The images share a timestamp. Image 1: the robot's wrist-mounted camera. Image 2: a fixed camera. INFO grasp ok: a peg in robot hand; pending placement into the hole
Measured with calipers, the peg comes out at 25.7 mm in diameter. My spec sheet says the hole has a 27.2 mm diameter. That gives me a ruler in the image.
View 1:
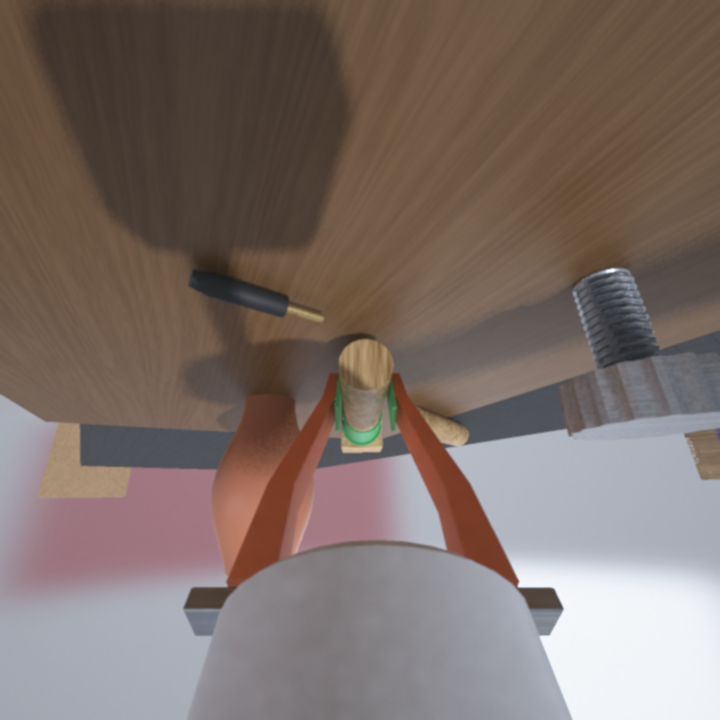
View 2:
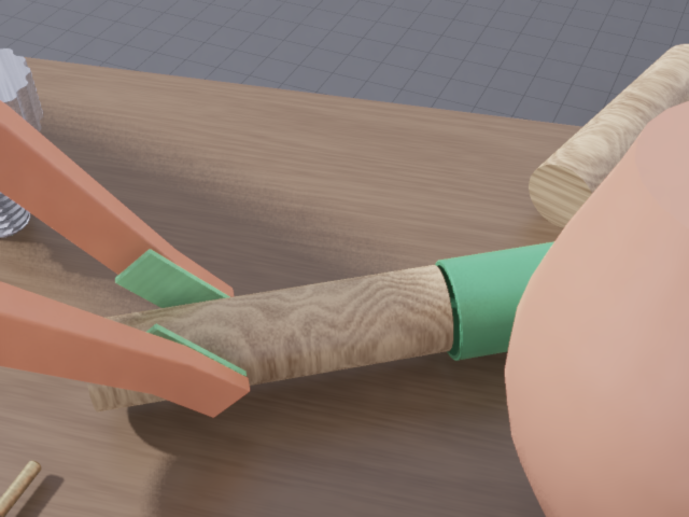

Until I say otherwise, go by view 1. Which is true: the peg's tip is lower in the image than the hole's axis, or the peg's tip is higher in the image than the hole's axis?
lower
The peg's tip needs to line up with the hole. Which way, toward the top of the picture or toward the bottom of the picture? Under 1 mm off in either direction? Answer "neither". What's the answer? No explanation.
up
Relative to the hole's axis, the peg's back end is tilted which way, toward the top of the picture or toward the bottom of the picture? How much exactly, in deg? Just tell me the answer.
0 degrees
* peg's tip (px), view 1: (362, 414)
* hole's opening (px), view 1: (362, 412)
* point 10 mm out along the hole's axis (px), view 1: (362, 409)
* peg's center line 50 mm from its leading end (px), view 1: (363, 395)
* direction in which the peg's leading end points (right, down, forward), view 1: [0.00, 0.37, 0.93]
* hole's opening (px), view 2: (446, 310)
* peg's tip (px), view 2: (440, 307)
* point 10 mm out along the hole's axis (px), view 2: (413, 315)
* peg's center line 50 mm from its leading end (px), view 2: (272, 335)
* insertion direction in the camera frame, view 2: [0.98, -0.15, 0.14]
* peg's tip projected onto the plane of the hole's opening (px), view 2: (446, 306)
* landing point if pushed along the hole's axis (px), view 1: (362, 414)
